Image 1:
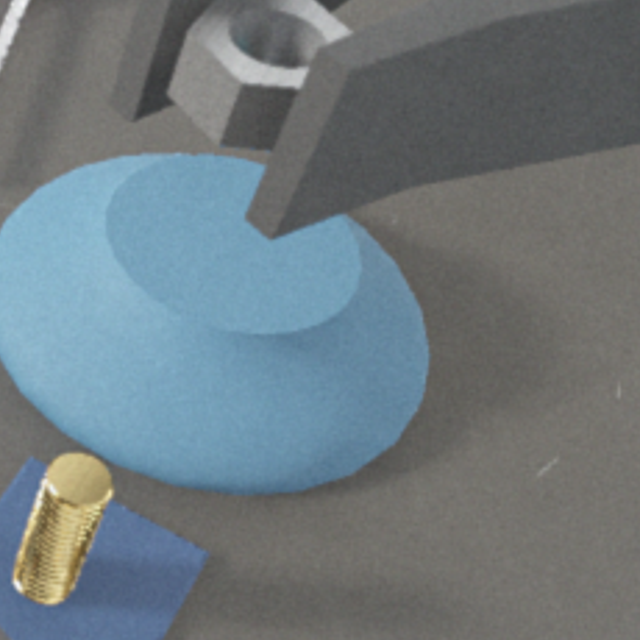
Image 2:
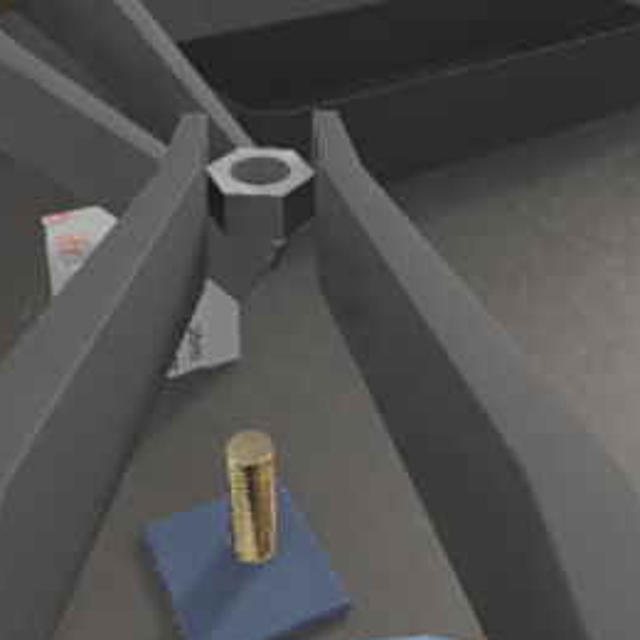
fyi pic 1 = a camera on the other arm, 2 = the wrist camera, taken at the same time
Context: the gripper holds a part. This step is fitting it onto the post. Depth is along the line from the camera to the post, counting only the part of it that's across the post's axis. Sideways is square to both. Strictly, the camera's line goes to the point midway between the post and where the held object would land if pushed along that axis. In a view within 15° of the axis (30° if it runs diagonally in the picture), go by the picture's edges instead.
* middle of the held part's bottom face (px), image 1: [251, 104]
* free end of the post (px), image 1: [80, 478]
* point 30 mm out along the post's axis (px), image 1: [131, 342]
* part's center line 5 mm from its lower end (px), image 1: [266, 66]
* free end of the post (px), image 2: [250, 446]
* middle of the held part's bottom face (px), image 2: [260, 215]
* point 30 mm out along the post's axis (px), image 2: [247, 327]
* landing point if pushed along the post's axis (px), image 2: [265, 484]
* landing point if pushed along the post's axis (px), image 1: [118, 436]

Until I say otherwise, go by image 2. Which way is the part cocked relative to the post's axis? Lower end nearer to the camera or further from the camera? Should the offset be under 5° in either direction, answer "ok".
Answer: ok

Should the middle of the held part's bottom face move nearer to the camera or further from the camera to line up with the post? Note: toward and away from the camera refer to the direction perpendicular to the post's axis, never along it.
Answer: further
